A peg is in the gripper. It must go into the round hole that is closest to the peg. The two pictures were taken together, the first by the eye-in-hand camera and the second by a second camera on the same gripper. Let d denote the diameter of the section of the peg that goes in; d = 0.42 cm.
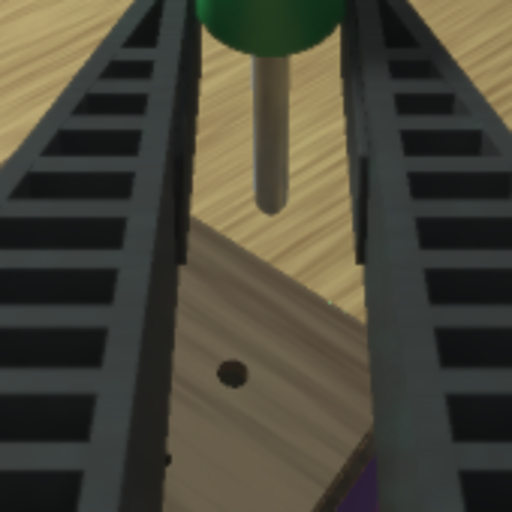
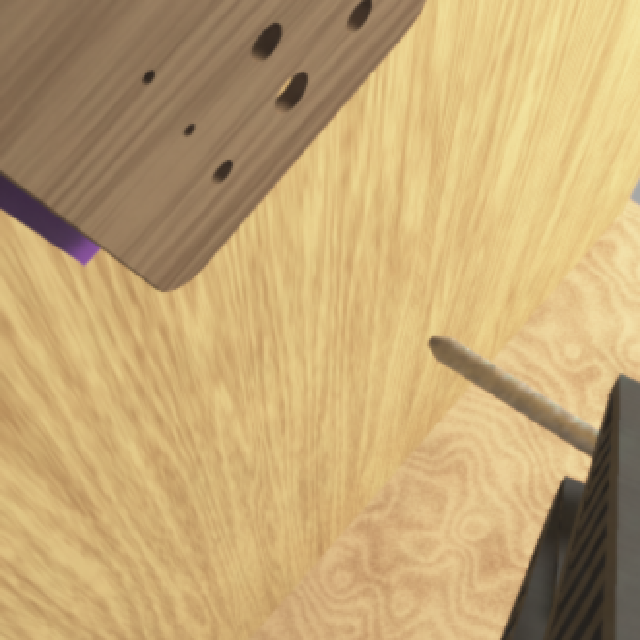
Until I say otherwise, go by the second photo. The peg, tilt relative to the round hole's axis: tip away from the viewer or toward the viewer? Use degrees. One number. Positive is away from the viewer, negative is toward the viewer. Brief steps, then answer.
If it were straight, the peg would be seen about 79° from end-on
It's seen about 72° from end-on
Its tail end leans 79 - 72 = 7° toward the viewer, so its tip points away from the viewer
Final answer: 7
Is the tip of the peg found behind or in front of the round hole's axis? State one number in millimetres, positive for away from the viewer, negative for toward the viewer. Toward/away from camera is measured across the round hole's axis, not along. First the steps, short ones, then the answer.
The second photo: tip at [430, 340], round hole at [222, 172]
The first photo: tip at [271, 209], round hole at [233, 373]
Let g be the gap along the axis, d the offset away from the second photo's camera, and s the offset downward in the second photo
s ≈ 1.0 mm
In the second photo it looks 37.9 mm out along the axis: 0.92 g + 0.4 d = 37.9
In the first photo it looks 20.2 mm out along the axis: 0.53 g + 0.81 d - 0.25 s = 20.2
Solving: g = 42.2 mm, d = -2.4 mm
Final answer: -2.4
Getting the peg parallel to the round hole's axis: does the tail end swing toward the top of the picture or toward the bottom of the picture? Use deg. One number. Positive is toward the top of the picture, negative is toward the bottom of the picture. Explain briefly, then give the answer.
Tip at [430, 340]
20 mm back along its center line: [538, 408]
If it were straight, that would be at [533, 419]
The difference has a component of 11.5 px toward the top of the picture
At about 6.5 px/mm, that's 11.5 / 6.5 = 1.8 mm
Its tail end leans asin(1.8 / 20) = 5° that way, so its tip points toward the bottom of the picture
Final answer: -5
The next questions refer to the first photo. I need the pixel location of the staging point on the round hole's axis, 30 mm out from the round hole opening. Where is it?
[260, 250]
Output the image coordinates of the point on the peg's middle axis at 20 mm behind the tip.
[271, 112]
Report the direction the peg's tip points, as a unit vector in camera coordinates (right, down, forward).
[0.00, 0.66, 0.75]
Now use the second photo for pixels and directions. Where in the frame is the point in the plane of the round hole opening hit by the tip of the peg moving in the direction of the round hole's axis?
[211, 173]
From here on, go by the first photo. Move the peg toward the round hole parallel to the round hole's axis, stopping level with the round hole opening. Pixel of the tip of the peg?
[230, 391]
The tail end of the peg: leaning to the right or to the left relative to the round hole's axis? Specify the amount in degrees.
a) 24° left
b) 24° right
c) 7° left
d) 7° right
c
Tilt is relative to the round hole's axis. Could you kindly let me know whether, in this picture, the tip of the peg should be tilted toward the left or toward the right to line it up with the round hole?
The tip should be tilted toward the left.
